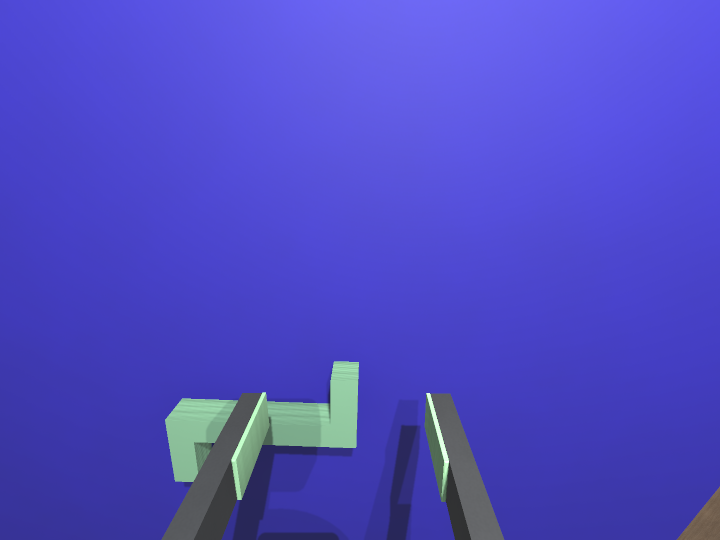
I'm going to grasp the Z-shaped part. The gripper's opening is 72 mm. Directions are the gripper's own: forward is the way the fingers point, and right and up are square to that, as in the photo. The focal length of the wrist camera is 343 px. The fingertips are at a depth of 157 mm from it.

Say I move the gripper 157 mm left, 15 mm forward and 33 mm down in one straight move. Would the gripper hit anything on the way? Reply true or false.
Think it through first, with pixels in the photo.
Path of the gripper's tip: (346, 409) to (57, 440)
Height above the table: 42 mm to 27 mm
Nothing is in the way.
Answer: false
